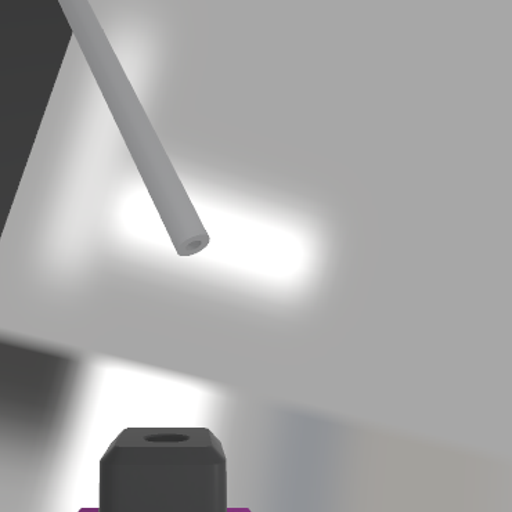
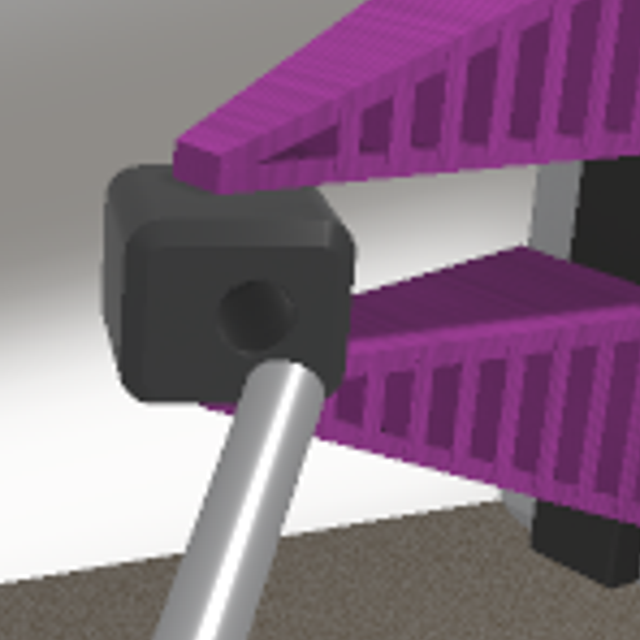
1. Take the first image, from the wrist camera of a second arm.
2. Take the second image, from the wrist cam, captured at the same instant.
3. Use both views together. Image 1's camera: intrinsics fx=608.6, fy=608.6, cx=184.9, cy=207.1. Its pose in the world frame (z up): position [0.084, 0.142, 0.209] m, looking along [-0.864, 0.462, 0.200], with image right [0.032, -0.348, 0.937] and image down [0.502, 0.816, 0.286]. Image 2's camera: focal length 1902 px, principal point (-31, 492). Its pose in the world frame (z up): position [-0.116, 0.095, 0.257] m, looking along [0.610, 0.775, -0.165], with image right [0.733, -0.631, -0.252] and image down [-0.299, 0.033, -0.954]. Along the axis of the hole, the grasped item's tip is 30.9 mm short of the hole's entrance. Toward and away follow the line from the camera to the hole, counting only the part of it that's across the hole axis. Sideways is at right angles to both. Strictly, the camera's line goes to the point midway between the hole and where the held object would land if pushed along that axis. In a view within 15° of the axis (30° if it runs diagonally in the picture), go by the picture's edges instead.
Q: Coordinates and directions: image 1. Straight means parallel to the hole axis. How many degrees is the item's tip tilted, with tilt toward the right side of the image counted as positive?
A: 22.6°
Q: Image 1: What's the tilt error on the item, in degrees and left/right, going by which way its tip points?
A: 22.6° right
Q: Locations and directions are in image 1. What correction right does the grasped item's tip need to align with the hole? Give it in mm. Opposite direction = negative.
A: -4
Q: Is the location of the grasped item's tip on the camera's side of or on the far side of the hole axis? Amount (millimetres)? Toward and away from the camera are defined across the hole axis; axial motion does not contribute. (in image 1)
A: far side, 3 mm
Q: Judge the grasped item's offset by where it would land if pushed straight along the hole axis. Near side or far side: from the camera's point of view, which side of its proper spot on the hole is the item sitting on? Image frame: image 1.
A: Far side
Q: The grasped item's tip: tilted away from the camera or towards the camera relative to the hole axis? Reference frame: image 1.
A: towards
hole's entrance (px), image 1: (166, 437)
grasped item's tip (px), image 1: (193, 245)
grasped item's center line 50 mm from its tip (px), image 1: (101, 59)
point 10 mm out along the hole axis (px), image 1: (166, 372)
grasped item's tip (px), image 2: (285, 390)
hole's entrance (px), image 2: (255, 317)
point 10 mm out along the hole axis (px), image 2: (272, 353)
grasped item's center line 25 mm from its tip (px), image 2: (204, 625)
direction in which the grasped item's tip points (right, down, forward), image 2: [0.33, -0.70, 0.63]
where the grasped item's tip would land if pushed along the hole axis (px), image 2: (228, 273)
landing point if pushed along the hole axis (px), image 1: (194, 434)
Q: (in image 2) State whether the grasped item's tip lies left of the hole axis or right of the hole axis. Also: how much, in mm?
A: 0 mm
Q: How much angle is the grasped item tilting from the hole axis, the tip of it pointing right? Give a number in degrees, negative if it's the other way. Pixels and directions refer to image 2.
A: 29.4
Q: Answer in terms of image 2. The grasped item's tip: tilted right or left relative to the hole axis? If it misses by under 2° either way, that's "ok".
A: right
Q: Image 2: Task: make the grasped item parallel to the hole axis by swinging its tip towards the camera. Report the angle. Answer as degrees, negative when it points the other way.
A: -11.6
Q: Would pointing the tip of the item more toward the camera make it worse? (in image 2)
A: Yes
